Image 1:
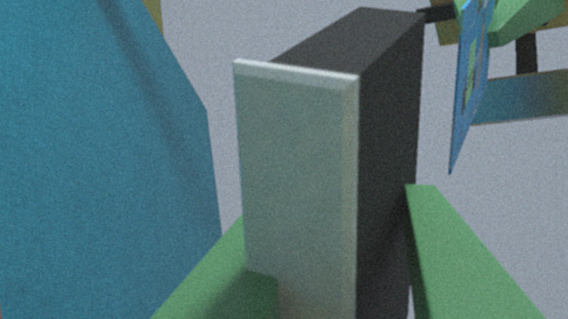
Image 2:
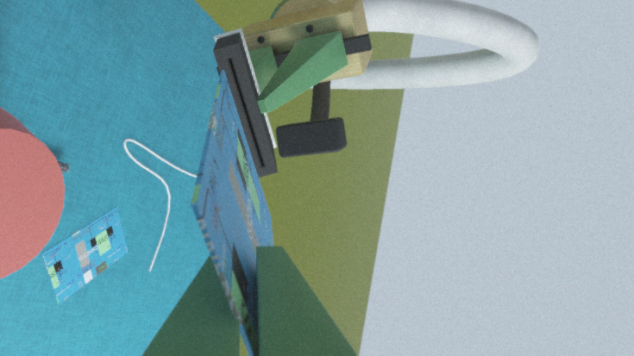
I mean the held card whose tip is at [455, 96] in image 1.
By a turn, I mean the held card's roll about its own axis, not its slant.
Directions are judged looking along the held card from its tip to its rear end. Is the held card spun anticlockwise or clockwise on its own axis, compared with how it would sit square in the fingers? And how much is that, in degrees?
Clockwise, 16.3 deg
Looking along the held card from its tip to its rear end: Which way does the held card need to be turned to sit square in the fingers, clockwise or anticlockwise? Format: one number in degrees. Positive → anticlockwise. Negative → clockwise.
16.3
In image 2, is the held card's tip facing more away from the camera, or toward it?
Away
